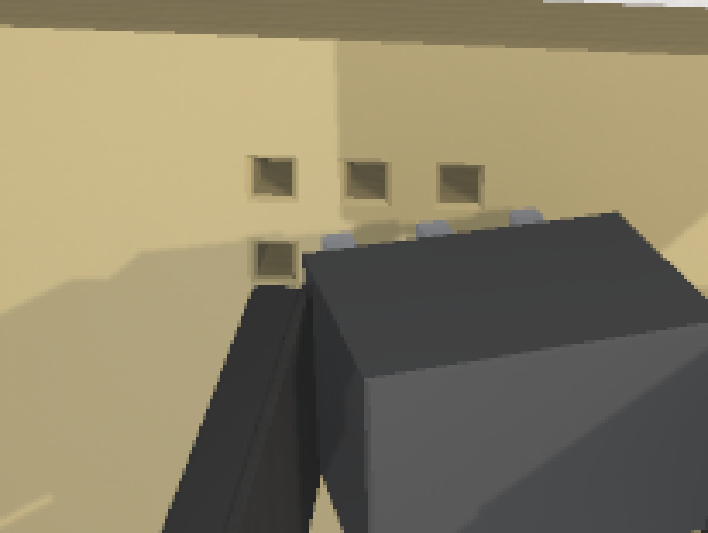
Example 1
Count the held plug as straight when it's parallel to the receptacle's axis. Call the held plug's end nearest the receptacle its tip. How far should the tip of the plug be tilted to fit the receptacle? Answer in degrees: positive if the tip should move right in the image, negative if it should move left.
+20°

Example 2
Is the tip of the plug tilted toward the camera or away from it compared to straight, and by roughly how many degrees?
Away from the camera, 5°

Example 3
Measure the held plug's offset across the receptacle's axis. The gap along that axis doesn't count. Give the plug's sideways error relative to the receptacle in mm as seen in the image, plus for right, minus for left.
+6.3 mm

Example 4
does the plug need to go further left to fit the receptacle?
yes

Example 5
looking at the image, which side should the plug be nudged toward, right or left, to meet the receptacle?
left

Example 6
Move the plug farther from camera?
No
